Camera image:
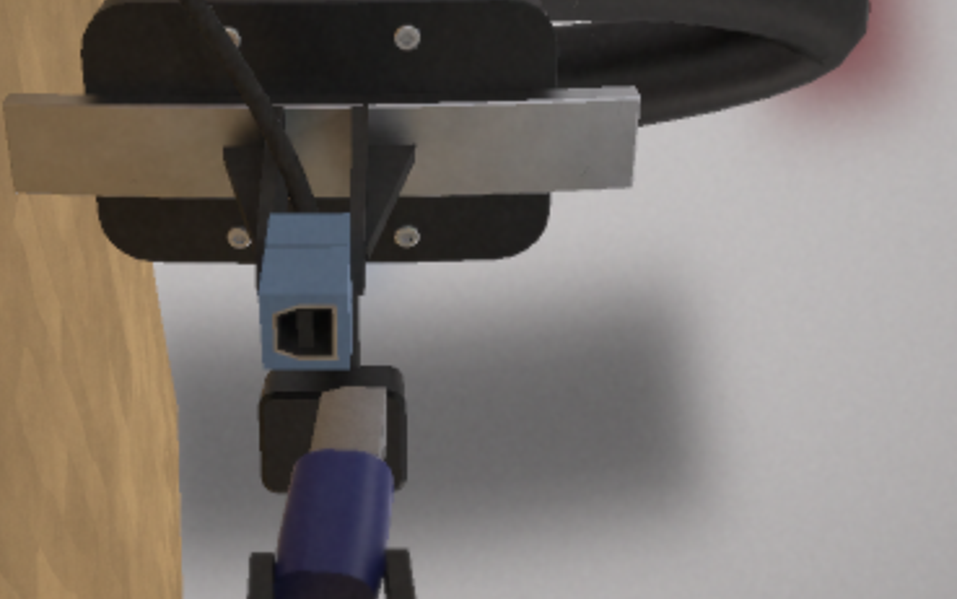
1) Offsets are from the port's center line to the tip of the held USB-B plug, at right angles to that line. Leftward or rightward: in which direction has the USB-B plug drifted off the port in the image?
Rightward
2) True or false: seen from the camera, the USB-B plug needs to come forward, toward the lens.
False
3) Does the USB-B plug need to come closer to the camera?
No.
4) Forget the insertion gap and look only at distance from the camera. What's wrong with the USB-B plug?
Too close to the camera.
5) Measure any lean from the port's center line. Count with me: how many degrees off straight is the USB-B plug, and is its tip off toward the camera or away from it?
2 degrees, toward the camera.
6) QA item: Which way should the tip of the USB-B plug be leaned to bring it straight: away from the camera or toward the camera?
The tip should be leaned 2° away from the camera.
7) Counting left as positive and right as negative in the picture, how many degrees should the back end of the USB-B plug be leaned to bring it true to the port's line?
-5°
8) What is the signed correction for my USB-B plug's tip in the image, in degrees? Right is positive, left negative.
-5°
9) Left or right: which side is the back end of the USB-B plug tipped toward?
Left
